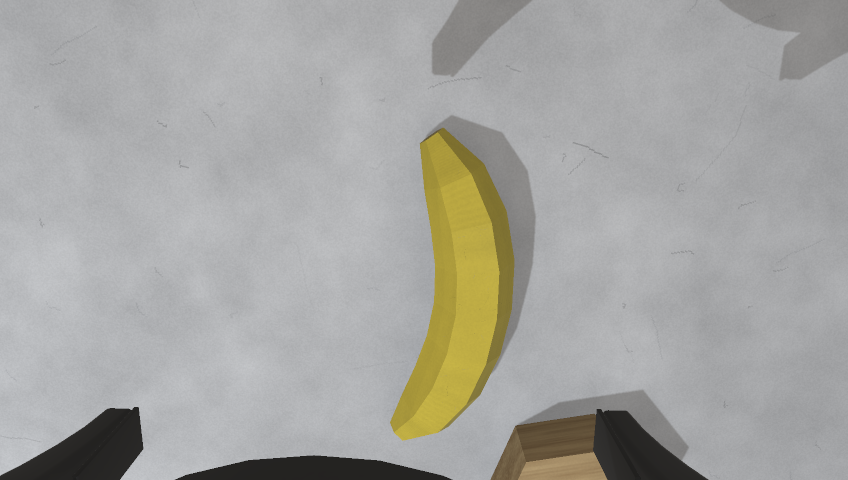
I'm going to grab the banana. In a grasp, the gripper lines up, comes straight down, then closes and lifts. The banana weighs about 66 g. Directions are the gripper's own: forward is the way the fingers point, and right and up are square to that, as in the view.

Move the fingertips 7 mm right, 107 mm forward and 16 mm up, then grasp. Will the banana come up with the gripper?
No.

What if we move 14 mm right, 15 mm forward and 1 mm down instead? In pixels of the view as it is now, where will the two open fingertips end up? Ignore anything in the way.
(227, 399) and (632, 401)

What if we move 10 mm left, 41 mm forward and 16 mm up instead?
(166, 296) and (524, 298)

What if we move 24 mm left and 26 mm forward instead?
(93, 373) and (475, 374)

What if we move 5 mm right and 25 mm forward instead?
(204, 377) and (587, 379)
